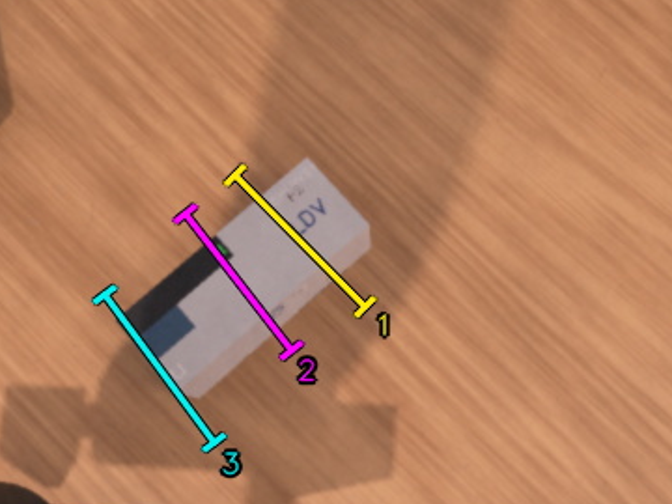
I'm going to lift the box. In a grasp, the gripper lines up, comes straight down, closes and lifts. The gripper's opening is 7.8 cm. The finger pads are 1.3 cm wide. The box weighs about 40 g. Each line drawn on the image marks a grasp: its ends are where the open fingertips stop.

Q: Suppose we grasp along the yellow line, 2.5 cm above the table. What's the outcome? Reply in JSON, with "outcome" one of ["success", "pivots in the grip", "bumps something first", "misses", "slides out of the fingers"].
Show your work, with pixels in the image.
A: Open fingertips: (235, 175) and (365, 306)
Way in: clear.
The fingers overlap it by 1.9 cm from their tips.
Width at the pads: 3.6 cm
Once gripped, the pads press on it head-on.
Weight: about 40 g
Center of mass: (251, 281), 2.5 cm horizontally from the middle of where it's gripped
The pads can hold that.
Answer: {"outcome": "success"}
